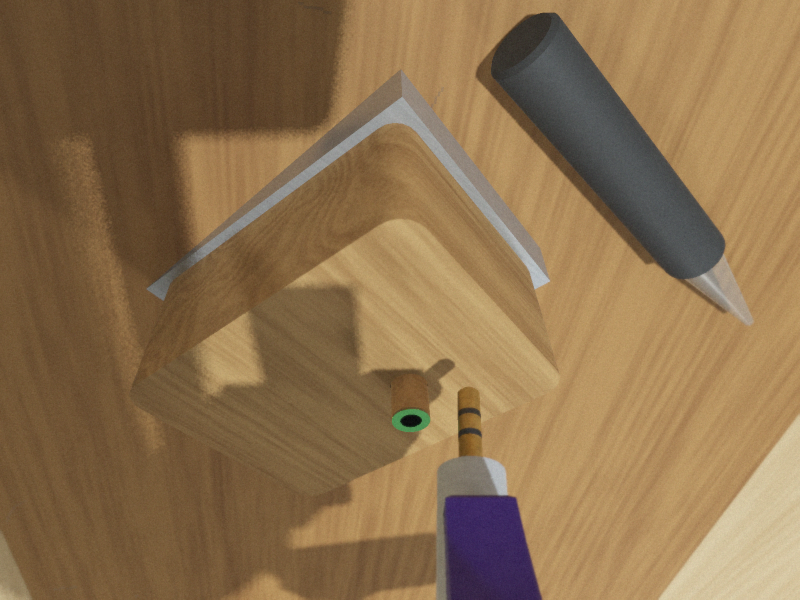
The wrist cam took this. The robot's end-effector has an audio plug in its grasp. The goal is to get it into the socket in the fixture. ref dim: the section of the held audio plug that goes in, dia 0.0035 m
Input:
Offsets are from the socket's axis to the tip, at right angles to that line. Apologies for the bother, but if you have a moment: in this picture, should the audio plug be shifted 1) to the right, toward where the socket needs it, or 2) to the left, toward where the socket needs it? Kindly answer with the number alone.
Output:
2
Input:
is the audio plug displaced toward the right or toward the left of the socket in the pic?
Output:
toward the right
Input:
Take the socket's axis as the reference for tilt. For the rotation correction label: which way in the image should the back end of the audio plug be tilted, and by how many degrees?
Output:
Right, 5.0°
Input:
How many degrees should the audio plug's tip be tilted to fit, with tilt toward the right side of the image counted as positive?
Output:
-5.0°
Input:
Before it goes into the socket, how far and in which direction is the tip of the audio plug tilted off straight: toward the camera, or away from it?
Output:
3.2° toward the camera
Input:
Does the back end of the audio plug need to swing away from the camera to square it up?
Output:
No
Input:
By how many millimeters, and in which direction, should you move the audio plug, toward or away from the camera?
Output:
8.3 mm away from the camera
